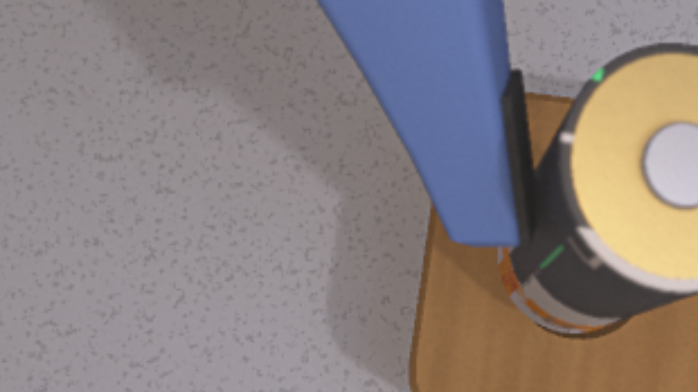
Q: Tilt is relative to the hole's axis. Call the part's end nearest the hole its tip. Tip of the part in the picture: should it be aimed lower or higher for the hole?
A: lower

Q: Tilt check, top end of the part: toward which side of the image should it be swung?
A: Left

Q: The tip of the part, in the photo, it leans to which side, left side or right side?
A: left

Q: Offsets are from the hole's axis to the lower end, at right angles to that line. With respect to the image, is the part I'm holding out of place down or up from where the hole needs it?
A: down
